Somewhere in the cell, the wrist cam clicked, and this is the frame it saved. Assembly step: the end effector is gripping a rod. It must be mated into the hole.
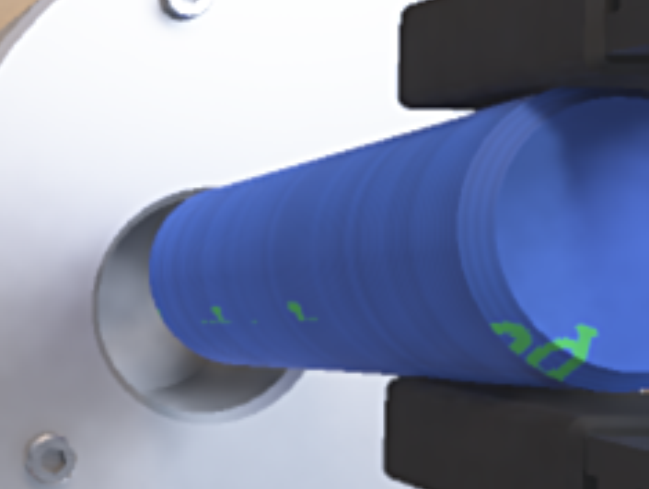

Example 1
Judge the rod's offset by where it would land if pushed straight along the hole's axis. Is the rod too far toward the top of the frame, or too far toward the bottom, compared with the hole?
Too far toward the top
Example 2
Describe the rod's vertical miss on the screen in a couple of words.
Too far up
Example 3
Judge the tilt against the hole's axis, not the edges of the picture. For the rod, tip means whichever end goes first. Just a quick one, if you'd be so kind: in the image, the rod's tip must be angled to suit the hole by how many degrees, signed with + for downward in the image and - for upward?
-6°
